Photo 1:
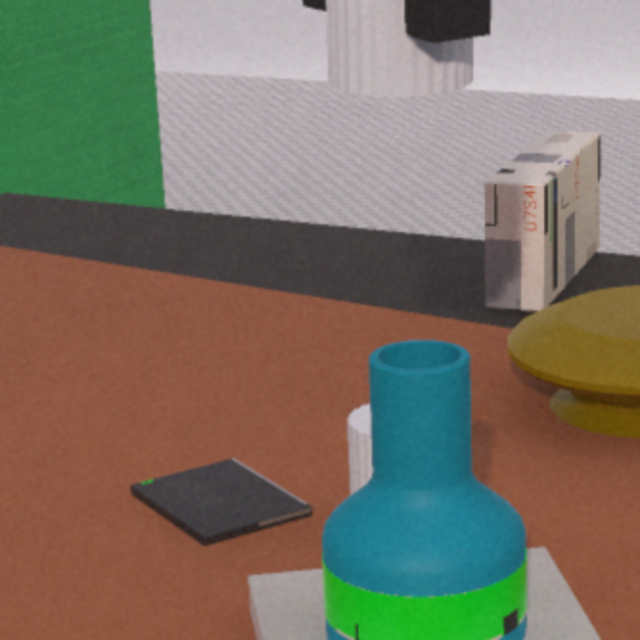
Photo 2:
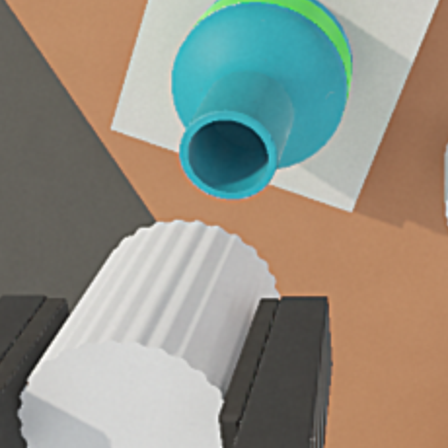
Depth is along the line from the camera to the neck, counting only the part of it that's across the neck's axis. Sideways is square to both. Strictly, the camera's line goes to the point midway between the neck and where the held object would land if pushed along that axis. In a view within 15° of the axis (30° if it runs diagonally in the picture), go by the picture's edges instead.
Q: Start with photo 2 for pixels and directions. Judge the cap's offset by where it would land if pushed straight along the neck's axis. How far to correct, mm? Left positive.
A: 3 mm

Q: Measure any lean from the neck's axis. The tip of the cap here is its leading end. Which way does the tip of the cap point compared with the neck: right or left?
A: Right

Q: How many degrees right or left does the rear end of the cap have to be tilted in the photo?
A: 2° right.

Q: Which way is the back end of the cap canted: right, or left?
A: It's canted left.
